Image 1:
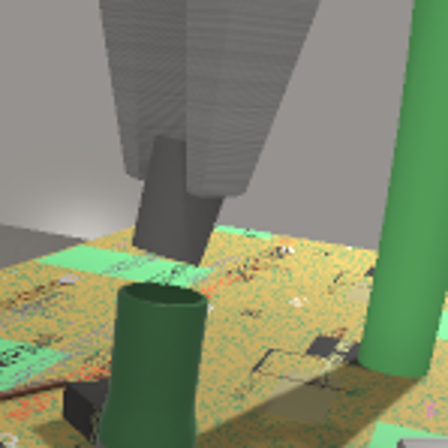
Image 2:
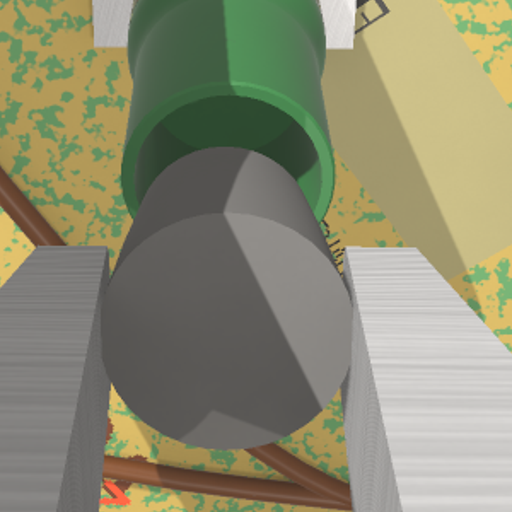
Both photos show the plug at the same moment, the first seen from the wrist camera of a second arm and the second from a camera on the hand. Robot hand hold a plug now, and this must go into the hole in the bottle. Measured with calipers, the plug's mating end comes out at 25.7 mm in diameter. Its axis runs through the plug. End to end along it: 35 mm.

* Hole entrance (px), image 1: (163, 293)
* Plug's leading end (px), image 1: (165, 255)
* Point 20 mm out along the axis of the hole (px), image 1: (170, 233)
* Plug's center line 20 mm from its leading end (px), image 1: (183, 194)
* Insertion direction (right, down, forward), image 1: [-0.11, 0.93, 0.36]
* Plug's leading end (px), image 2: (224, 231)
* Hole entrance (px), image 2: (227, 181)
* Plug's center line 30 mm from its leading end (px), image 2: (226, 317)
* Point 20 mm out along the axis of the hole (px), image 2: (228, 255)
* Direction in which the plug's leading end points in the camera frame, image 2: [0.02, -0.30, 0.95]
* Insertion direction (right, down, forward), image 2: [0.02, -0.49, 0.87]
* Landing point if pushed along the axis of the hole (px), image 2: (224, 186)
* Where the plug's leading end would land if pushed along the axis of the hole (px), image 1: (160, 293)
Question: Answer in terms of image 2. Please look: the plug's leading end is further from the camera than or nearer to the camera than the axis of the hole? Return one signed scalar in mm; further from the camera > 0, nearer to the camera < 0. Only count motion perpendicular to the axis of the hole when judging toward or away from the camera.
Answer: 0.8
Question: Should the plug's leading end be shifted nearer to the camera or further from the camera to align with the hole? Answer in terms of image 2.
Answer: Nearer
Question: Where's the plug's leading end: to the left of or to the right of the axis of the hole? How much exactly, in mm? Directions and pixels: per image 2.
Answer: Left, 0.5 mm
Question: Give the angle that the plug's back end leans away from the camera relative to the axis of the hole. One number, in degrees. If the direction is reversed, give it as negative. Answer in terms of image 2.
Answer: -12
